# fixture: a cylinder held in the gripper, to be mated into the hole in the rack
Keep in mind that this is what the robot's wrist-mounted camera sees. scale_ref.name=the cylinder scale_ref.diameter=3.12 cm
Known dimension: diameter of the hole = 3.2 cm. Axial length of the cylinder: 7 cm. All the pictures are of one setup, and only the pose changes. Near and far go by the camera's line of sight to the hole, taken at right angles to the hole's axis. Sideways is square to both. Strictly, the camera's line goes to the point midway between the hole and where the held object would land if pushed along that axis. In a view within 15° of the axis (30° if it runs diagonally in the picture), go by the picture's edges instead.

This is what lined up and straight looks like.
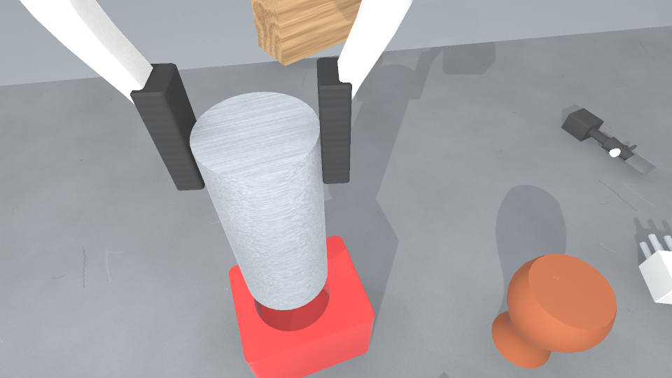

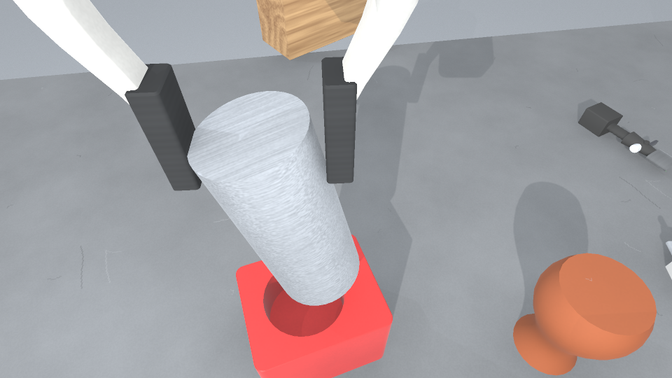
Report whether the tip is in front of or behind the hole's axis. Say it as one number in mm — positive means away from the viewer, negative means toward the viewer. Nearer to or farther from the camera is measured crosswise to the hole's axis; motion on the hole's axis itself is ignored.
5.6
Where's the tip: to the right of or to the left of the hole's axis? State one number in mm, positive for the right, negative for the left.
7.3

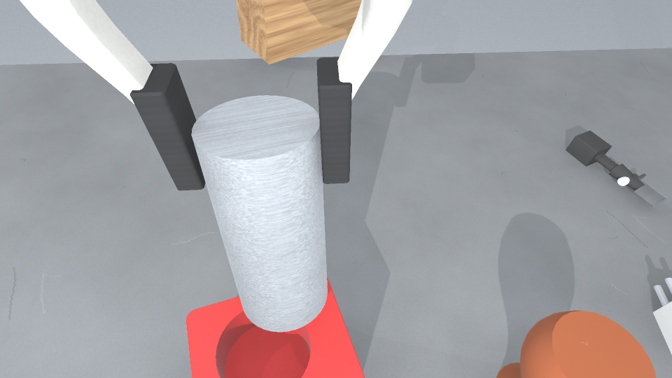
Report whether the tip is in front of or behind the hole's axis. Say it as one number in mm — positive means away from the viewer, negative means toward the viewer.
16.5
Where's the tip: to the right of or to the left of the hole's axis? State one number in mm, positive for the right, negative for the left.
10.2

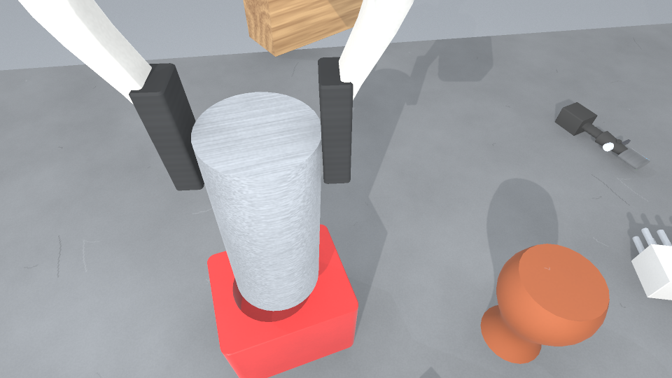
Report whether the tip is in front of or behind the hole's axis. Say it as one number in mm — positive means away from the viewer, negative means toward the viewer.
-1.4
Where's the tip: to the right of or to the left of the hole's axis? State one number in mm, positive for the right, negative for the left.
2.8

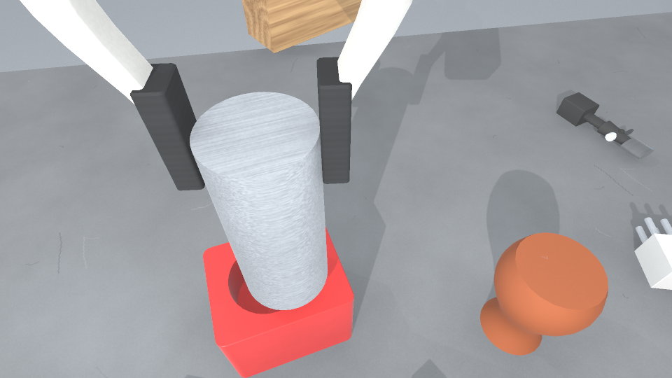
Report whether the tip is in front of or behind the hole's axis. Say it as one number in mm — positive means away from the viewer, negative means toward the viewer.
-4.9
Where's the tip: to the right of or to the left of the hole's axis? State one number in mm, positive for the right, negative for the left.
7.4

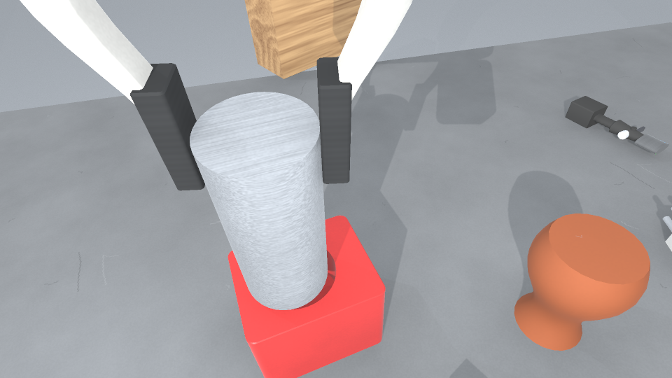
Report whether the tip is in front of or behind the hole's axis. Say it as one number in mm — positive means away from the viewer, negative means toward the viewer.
-1.1
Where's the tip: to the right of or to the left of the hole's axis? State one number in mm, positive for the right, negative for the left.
-3.1

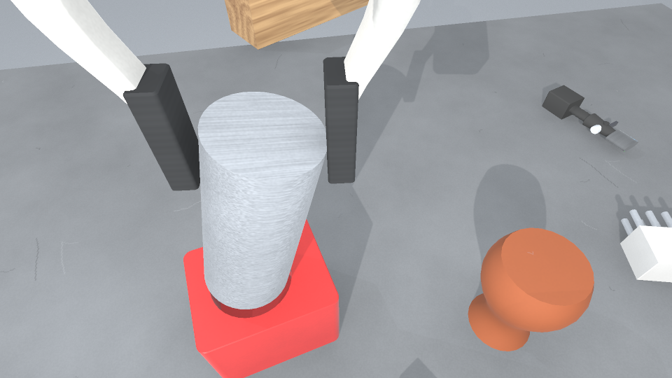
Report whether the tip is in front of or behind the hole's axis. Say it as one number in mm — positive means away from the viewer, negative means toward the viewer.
0.2
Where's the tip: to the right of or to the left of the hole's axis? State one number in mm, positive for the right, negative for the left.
0.0
